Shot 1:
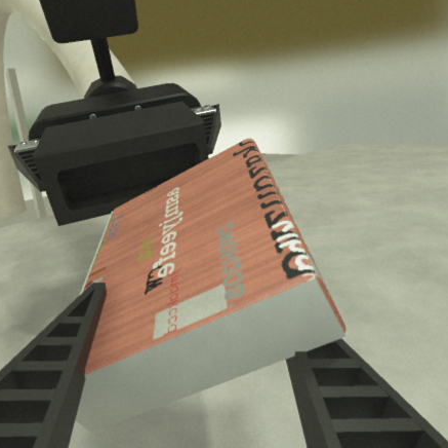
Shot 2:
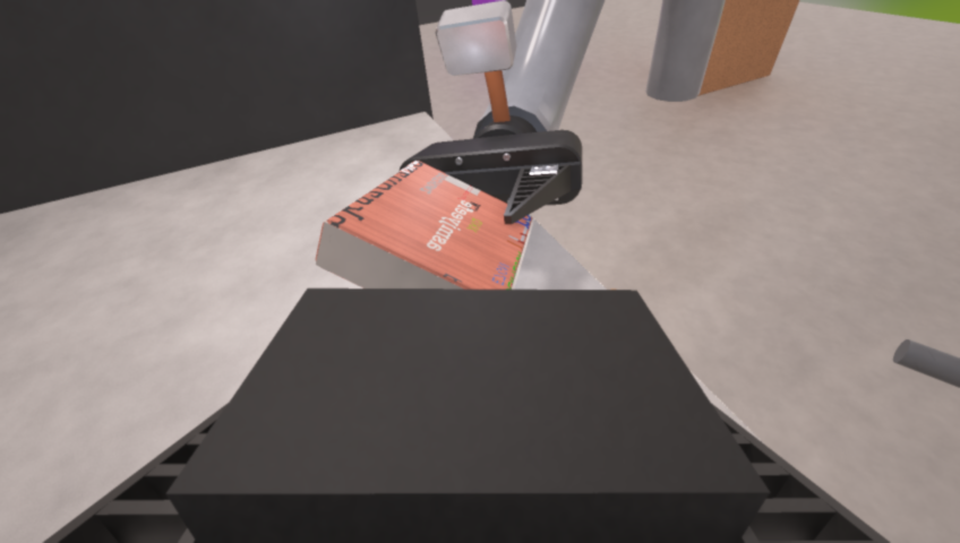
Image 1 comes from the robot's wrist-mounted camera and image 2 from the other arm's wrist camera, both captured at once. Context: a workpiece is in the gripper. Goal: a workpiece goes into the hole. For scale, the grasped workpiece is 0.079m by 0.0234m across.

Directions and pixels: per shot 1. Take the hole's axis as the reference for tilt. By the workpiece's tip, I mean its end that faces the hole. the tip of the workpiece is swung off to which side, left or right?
right
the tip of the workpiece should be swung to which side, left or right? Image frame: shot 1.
left
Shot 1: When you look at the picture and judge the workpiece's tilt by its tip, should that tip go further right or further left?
The tip should go further left.
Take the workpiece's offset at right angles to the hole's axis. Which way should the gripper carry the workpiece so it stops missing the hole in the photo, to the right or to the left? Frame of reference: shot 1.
It should carry it to the left.
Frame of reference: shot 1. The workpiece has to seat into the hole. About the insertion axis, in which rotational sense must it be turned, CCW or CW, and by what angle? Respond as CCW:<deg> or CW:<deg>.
CW:22
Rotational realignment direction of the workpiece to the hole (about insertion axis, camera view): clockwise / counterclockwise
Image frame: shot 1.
clockwise
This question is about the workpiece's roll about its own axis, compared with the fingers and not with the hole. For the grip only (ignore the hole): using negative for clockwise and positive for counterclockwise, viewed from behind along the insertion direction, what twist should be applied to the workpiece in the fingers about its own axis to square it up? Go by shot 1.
-30°
